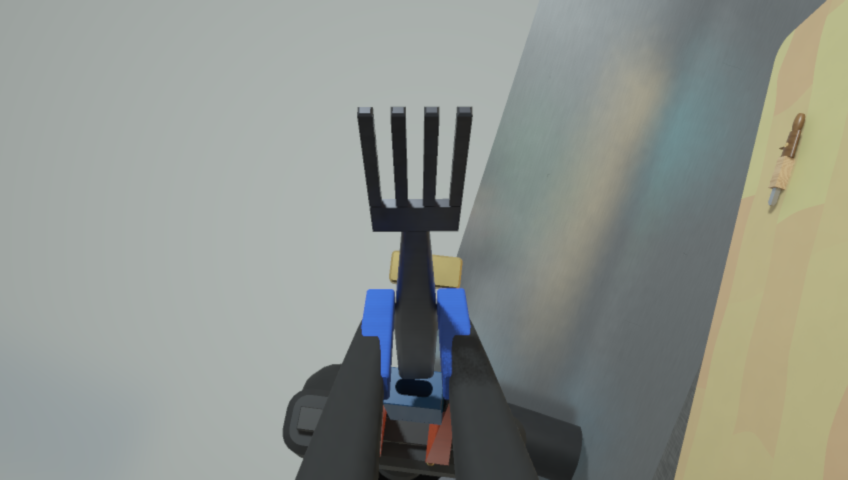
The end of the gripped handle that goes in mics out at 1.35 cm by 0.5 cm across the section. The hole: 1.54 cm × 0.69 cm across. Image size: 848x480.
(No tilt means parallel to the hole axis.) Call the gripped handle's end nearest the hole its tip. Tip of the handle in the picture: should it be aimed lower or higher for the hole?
higher
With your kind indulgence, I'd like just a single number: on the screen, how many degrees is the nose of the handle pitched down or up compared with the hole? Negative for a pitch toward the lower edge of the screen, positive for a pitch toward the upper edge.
-3°
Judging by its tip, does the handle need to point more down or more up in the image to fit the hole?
up
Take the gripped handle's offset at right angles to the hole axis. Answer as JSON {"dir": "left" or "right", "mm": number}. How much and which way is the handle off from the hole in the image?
{"dir": "right", "mm": 1}
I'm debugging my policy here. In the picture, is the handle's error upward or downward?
Upward
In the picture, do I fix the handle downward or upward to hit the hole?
Fix it downward in the picture.
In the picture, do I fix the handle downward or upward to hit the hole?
Fix it downward in the picture.
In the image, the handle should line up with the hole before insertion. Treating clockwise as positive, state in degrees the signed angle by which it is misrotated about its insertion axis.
-7°
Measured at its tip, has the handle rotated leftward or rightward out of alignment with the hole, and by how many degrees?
Leftward, 2°
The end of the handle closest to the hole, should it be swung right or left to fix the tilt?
It should be swung right.
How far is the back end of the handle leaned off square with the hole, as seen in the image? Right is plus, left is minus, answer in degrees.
2°
